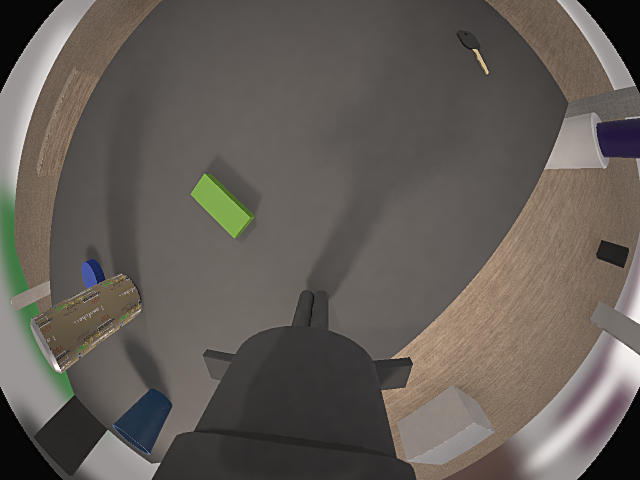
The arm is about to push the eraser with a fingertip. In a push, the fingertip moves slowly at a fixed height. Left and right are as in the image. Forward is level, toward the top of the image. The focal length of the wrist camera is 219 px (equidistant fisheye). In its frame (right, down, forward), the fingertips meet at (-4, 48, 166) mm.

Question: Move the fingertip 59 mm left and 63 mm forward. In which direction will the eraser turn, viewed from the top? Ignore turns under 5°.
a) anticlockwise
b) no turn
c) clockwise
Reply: b
